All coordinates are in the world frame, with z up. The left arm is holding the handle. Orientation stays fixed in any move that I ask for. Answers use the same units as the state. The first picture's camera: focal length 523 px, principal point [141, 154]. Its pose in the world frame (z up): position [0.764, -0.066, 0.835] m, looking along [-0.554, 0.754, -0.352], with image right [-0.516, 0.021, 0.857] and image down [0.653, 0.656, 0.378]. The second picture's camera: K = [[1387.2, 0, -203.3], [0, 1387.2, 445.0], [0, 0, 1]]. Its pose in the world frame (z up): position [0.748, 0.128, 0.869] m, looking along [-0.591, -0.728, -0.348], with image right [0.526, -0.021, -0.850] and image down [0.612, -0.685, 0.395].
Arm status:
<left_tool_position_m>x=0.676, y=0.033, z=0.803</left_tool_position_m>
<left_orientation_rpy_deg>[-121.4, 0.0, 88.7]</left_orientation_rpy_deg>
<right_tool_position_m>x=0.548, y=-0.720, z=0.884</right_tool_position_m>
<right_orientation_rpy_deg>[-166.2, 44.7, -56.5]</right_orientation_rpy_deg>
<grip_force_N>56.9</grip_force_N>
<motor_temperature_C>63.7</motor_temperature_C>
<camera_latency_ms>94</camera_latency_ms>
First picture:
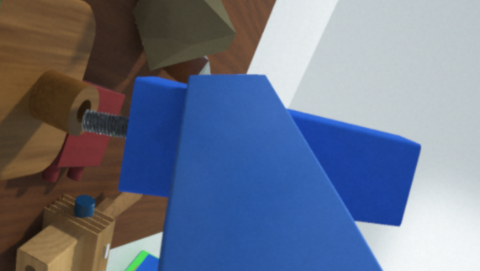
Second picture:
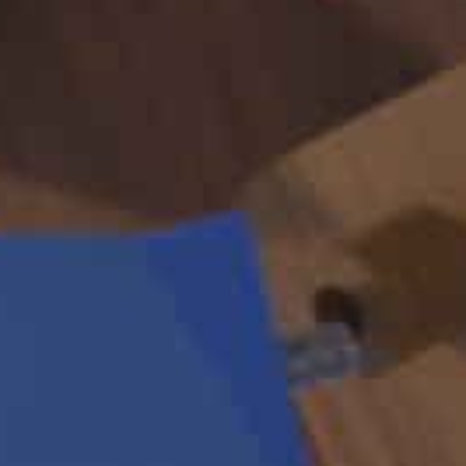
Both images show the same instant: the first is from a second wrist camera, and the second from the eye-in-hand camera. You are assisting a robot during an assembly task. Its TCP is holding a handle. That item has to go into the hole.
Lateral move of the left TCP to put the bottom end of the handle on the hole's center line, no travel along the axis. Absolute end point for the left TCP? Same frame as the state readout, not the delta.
x=0.673, y=0.034, z=0.803
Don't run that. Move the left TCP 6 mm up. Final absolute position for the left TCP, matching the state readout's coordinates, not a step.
x=0.676, y=0.033, z=0.809
